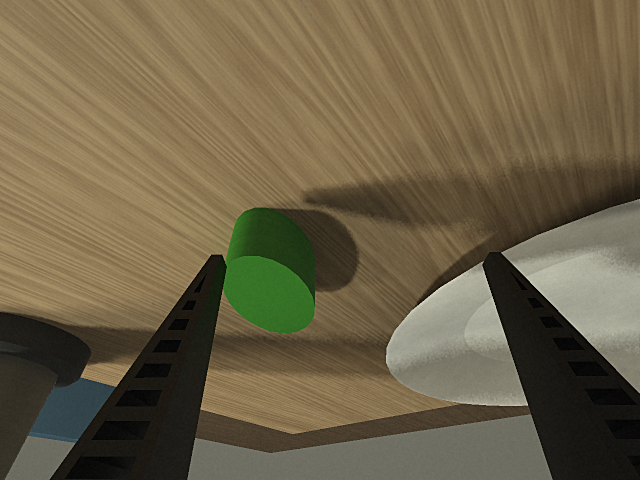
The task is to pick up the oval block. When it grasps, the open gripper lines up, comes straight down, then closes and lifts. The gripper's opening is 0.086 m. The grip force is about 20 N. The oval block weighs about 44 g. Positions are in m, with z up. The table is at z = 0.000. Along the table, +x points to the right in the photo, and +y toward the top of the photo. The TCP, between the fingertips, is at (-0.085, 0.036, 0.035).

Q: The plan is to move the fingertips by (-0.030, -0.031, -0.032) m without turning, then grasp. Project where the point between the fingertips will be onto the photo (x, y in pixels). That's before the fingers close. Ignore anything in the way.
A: (280, 248)

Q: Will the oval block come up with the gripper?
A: Yes

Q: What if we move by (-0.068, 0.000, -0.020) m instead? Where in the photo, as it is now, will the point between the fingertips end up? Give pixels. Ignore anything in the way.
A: (168, 217)

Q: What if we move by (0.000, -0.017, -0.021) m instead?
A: (347, 245)
